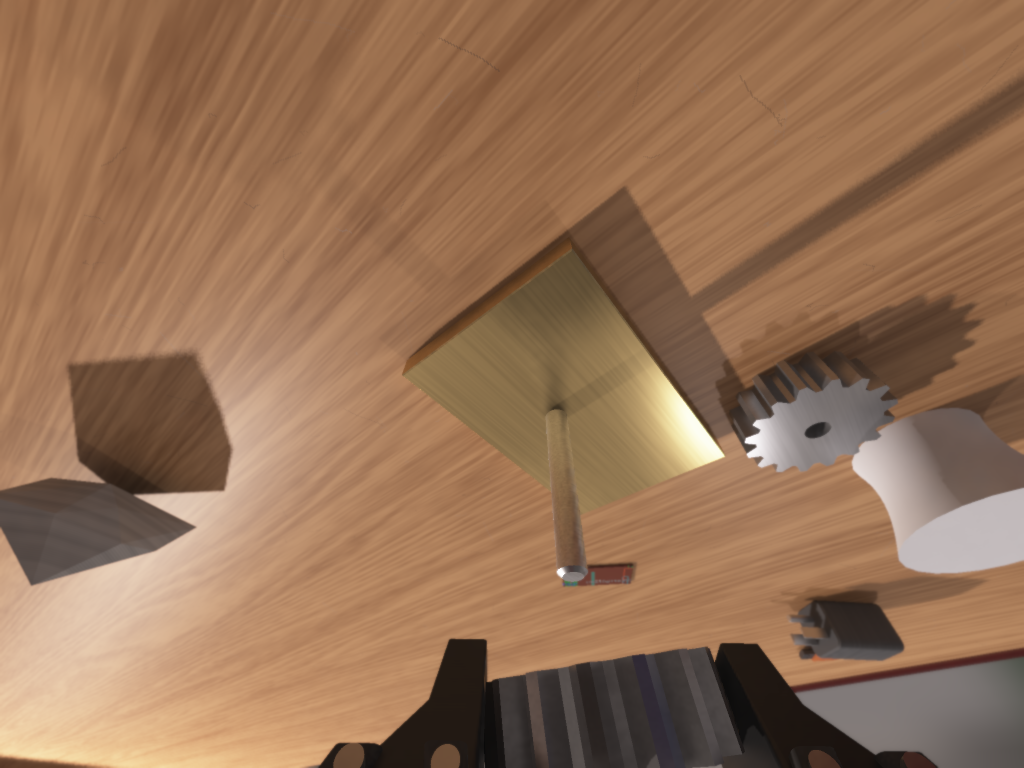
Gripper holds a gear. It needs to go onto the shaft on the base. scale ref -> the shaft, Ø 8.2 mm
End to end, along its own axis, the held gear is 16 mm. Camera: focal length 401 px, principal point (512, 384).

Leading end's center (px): (593, 666)
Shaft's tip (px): (573, 576)
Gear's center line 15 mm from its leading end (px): (611, 758)
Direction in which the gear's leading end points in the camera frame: [-0.12, -0.78, 0.61]
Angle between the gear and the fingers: 31°
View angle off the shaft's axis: 66°
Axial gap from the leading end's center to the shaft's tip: 21.0 mm
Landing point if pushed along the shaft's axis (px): (581, 572)
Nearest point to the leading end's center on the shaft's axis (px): (582, 670)
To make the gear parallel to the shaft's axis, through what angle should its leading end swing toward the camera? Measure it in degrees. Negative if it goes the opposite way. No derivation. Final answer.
-13
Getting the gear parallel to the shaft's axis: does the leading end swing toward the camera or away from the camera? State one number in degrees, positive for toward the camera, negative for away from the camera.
-13
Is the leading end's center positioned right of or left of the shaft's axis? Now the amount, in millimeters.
Right, 2.4 mm
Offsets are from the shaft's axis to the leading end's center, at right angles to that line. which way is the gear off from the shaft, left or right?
right
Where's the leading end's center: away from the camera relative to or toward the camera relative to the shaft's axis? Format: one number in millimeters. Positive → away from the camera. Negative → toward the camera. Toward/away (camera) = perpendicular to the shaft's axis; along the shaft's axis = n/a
-2.5
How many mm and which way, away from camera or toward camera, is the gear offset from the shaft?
2.5 mm toward the camera.
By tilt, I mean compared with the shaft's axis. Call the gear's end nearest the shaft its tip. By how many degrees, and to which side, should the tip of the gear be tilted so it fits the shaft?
6° to the right
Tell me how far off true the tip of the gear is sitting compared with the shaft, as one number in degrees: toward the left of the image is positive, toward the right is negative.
6°
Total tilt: 14°
